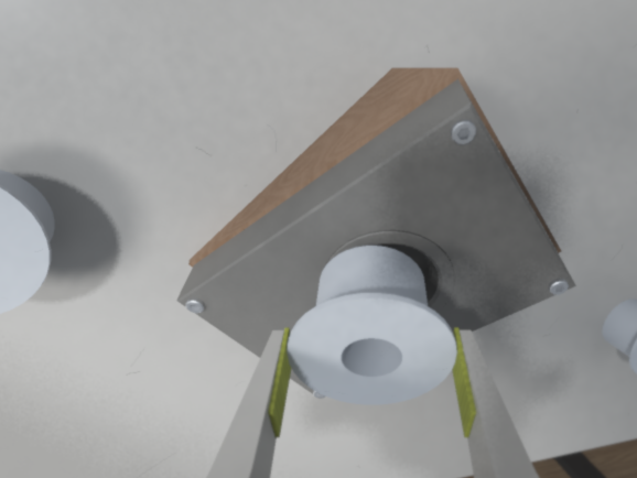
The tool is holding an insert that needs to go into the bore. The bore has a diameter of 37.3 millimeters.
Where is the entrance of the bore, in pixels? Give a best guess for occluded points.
(388, 285)
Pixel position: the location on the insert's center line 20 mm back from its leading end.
(371, 330)
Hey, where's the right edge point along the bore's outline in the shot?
(438, 284)
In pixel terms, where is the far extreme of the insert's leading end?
(373, 322)
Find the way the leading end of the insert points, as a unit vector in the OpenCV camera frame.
[0.01, -0.64, 0.77]
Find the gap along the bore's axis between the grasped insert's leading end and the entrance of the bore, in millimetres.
6.2
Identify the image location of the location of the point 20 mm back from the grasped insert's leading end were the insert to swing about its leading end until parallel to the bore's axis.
(372, 330)
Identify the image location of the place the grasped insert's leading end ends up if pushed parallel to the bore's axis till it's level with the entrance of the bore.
(371, 275)
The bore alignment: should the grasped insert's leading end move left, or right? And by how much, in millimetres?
6.0 mm right
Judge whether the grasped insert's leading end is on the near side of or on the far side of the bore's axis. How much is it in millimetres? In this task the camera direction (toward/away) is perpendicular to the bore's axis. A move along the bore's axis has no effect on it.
5.3 mm to the near side
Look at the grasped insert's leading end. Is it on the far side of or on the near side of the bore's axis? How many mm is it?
5.3 mm to the near side
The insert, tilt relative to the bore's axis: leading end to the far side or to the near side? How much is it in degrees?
0°
